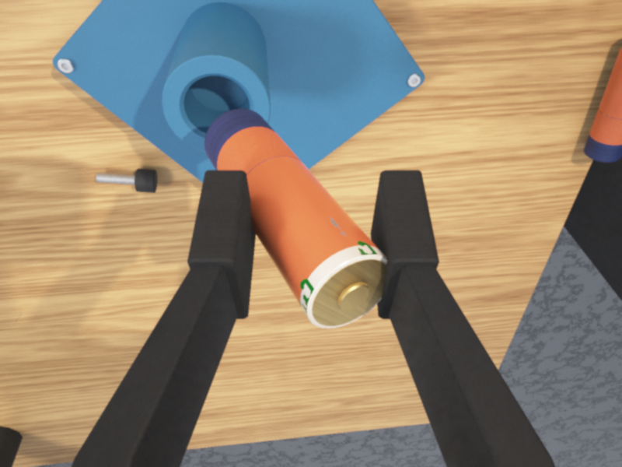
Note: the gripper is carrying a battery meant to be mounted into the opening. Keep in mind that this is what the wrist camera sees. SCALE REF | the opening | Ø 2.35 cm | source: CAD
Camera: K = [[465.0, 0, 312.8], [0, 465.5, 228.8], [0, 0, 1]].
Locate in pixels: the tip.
[237, 139]
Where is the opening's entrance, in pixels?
[217, 109]
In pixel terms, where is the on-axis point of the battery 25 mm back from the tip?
[268, 182]
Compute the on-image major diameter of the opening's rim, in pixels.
67
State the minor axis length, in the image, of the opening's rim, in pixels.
59
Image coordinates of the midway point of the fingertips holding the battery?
[313, 204]
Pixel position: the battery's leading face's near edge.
[239, 108]
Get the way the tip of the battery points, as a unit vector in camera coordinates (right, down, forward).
[-0.46, -0.59, 0.66]
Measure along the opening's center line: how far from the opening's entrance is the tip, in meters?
0.0280 m
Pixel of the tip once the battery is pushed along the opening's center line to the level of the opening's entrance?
[238, 99]
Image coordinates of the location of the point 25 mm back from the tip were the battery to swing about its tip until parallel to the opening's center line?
[235, 187]
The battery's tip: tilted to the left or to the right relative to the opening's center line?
Left
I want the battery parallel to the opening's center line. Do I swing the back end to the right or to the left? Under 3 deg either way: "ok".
Left
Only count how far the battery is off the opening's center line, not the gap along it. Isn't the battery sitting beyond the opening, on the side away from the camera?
No
